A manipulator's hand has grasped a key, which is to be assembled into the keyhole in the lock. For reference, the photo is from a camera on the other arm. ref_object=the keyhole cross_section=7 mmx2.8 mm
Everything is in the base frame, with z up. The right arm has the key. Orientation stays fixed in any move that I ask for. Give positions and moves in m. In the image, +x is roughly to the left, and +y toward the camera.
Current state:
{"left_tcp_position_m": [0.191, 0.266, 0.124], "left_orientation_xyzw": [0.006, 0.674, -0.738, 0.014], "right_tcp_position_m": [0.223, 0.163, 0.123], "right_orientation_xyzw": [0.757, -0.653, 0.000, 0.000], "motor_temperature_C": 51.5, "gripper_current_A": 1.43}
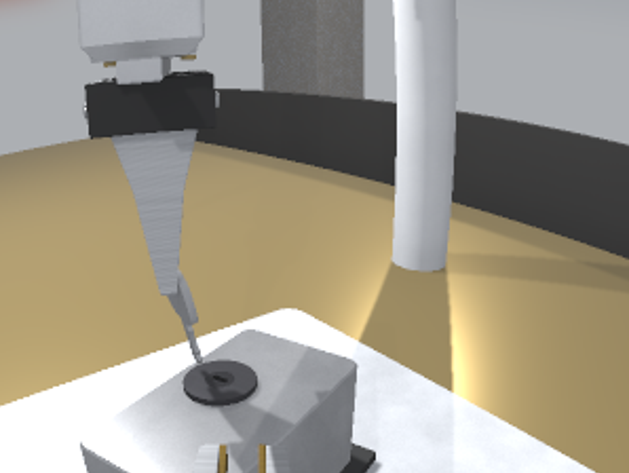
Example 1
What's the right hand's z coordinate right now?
0.123
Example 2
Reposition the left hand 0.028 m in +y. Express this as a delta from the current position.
[0.000, 0.028, 0.000]
